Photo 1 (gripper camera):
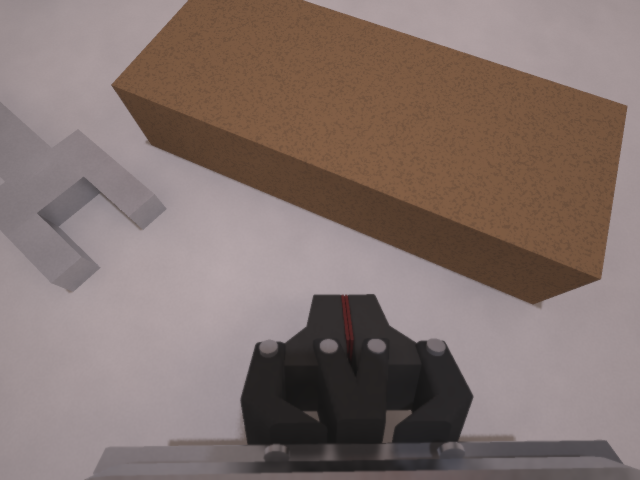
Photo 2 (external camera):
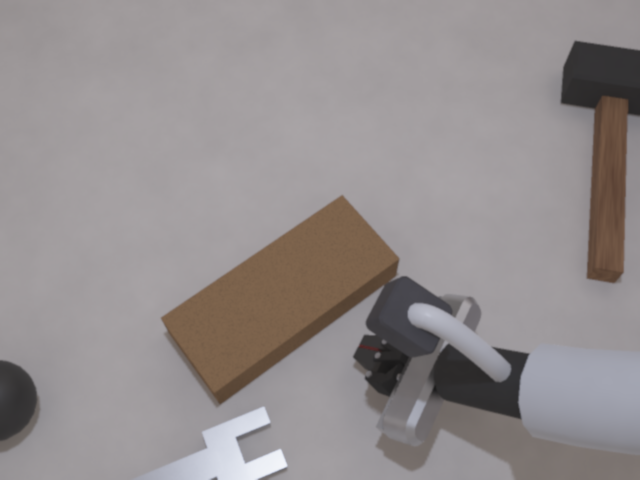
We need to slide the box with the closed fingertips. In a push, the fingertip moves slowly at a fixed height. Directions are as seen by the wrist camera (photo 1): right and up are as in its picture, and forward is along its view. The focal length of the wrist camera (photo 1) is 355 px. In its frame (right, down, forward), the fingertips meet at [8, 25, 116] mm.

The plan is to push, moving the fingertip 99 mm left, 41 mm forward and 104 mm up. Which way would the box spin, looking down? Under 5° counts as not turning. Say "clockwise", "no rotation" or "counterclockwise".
clockwise

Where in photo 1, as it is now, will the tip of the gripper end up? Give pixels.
[113, 62]
